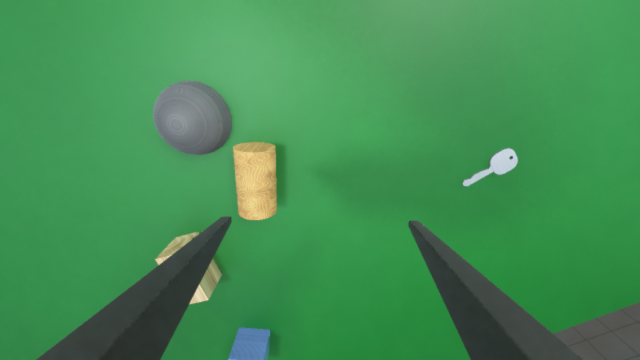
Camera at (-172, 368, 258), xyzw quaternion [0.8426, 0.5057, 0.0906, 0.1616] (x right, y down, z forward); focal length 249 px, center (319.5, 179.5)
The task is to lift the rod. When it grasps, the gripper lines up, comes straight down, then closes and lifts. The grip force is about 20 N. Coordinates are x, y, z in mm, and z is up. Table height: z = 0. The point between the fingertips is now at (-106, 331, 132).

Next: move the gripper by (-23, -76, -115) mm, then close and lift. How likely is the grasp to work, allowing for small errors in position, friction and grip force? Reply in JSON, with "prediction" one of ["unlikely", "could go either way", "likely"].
{"prediction": "likely"}

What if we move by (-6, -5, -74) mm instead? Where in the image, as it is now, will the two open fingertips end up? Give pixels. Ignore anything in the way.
(252, 172) and (372, 174)

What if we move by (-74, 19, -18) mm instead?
(190, 83) and (381, 87)

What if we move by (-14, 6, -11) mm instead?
(232, 188) and (404, 192)

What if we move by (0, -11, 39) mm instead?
(181, 273) and (412, 279)

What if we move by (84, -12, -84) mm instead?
(298, 245) and (400, 248)

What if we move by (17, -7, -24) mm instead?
(248, 224) and (396, 227)

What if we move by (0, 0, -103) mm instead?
(267, 164) and (374, 167)
